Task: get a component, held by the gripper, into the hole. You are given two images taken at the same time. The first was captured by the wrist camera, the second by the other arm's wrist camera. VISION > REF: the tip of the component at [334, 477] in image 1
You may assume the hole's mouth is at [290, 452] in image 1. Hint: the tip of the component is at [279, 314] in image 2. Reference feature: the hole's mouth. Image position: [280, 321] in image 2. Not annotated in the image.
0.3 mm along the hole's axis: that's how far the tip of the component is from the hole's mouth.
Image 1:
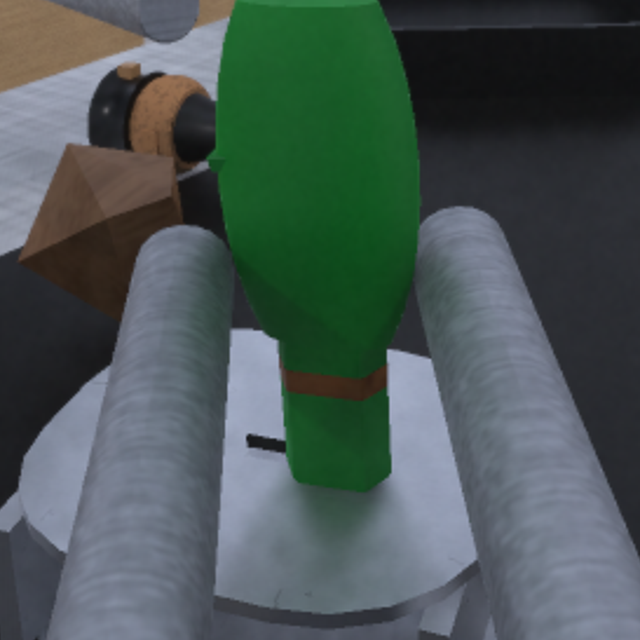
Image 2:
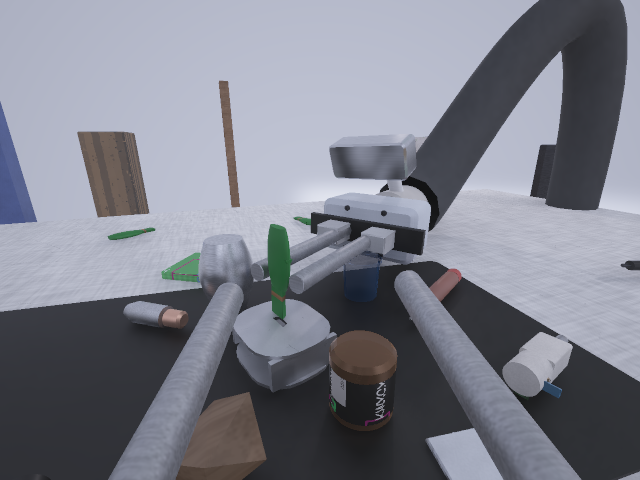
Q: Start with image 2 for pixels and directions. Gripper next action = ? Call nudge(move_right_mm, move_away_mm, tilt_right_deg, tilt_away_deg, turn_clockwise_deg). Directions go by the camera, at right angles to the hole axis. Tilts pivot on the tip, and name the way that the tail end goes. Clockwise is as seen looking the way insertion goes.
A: nudge(0.3, -7.0, -2, 0, 3)
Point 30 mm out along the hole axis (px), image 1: [281, 209]
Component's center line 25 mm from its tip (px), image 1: [322, 273]
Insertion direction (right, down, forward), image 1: [0.02, 0.95, 0.32]
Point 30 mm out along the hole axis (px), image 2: [277, 272]
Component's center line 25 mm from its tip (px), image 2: [278, 275]
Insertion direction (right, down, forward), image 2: [0.01, 0.95, 0.31]
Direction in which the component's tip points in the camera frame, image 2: [-0.02, 0.95, 0.31]
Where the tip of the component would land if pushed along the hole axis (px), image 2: [279, 314]
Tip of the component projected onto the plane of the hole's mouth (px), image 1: [334, 479]
